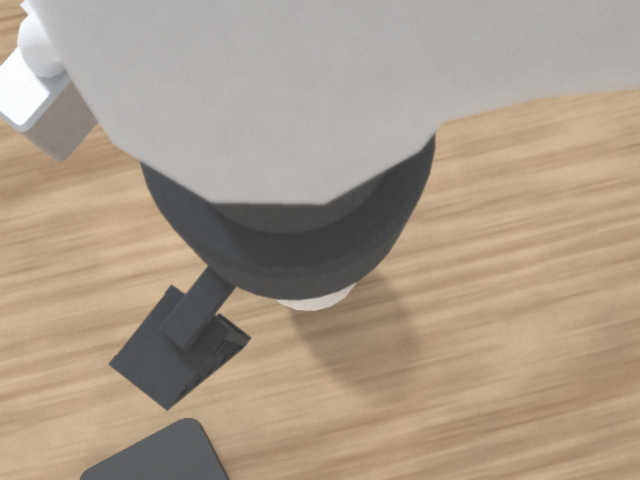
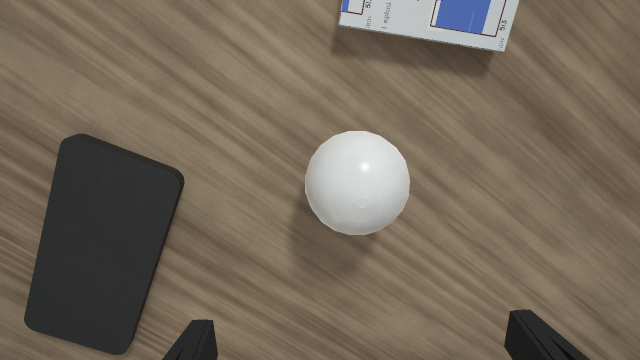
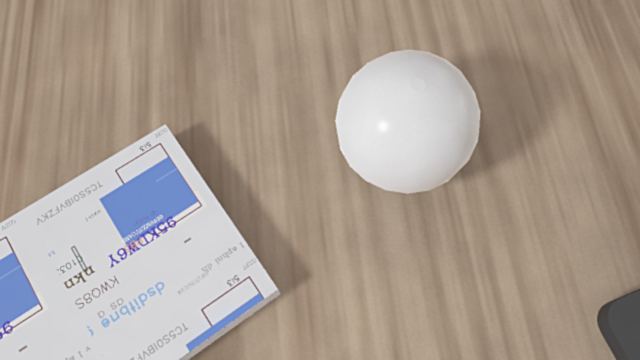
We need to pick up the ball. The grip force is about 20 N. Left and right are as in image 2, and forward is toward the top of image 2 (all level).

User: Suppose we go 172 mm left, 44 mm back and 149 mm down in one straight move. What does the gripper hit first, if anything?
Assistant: The phone
